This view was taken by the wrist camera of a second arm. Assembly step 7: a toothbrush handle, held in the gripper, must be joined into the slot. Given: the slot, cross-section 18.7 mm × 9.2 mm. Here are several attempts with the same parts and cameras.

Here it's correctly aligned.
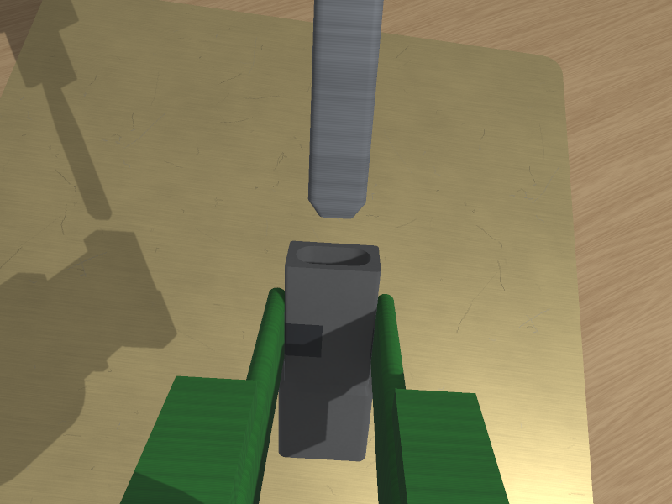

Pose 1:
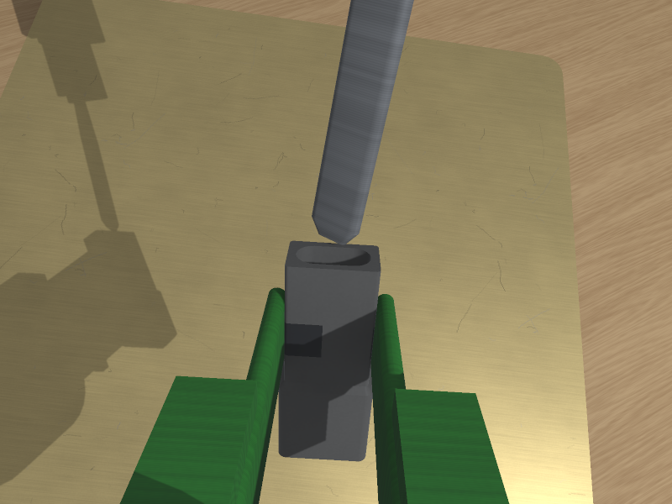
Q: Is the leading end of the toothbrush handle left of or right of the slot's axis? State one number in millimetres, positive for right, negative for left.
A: -0.6
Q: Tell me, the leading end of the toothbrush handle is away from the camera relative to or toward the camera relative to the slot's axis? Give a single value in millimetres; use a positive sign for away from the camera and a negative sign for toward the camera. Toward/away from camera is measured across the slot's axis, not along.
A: +5.1
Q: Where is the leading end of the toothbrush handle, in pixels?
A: (332, 238)
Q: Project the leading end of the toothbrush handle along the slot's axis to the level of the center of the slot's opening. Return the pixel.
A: (331, 245)
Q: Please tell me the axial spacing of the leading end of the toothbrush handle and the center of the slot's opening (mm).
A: 2.3

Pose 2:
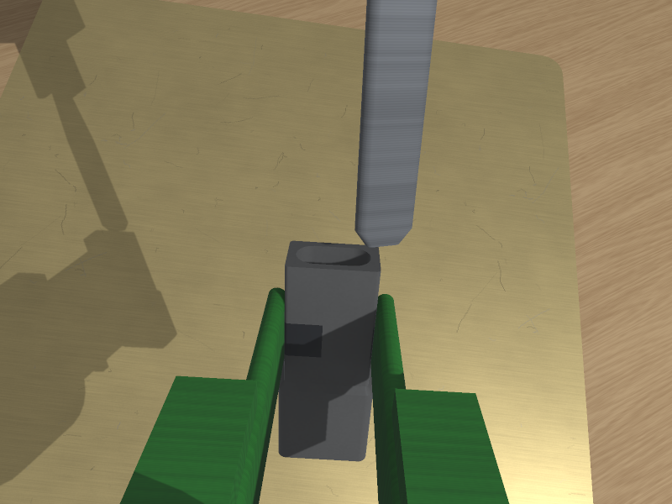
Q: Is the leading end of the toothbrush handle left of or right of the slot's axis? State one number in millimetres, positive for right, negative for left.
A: +11.4
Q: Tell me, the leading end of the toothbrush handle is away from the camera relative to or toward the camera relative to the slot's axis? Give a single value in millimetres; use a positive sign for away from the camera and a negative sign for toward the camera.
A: -5.3
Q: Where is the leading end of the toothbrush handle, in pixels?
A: (382, 243)
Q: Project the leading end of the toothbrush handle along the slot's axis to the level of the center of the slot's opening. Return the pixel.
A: (379, 270)
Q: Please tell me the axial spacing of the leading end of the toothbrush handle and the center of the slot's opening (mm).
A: 7.1

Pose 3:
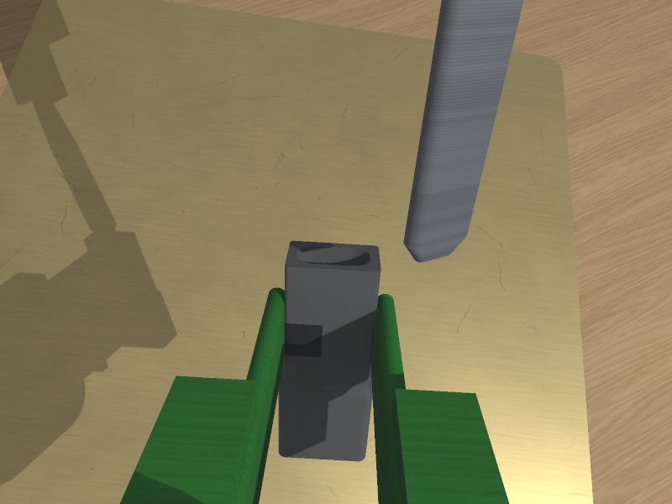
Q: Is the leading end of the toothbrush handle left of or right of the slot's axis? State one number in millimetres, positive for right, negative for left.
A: +21.2
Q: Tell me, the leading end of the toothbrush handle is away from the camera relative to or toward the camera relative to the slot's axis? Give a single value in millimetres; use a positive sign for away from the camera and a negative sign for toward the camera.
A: -23.7
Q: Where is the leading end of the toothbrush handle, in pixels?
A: (432, 255)
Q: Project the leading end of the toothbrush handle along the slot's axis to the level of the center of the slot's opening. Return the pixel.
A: (421, 320)
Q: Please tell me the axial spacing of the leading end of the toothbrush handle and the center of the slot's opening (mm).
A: 15.4
